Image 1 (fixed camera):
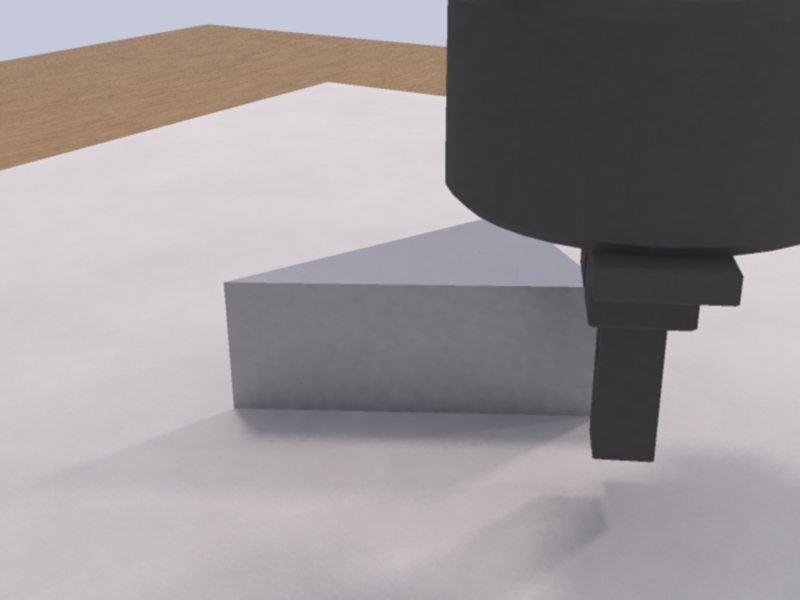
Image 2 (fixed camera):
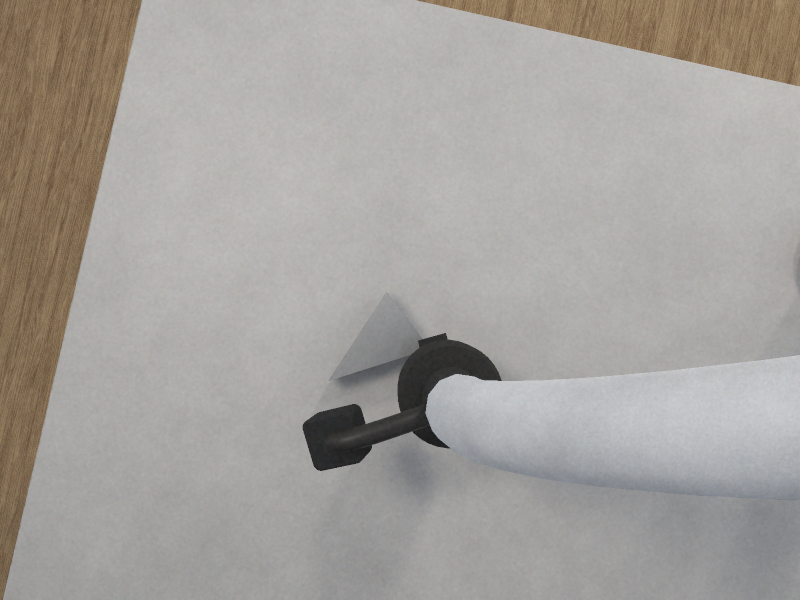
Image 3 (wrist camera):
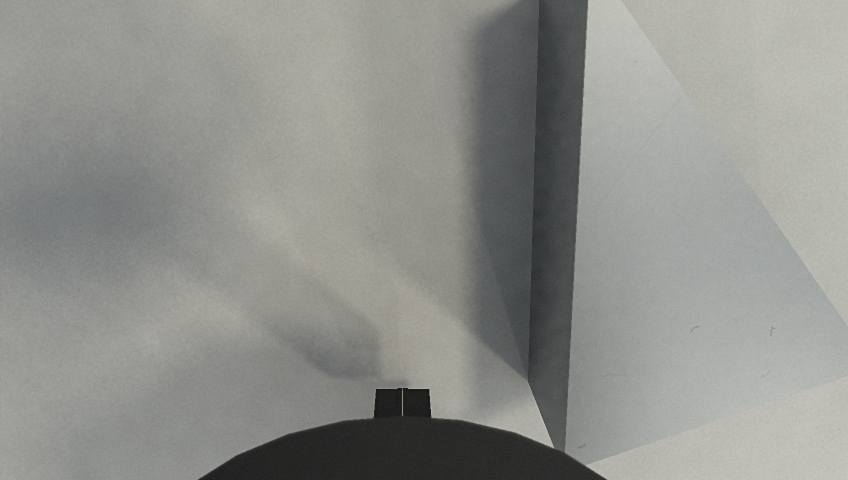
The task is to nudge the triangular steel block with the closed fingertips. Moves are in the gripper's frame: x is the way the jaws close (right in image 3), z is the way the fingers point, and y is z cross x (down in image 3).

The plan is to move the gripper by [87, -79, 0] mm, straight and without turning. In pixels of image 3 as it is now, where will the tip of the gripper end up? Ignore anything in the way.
[835, 66]

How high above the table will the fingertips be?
11 mm

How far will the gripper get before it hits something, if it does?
About 30 mm

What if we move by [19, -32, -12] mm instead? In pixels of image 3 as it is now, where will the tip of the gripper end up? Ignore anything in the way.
[498, 305]
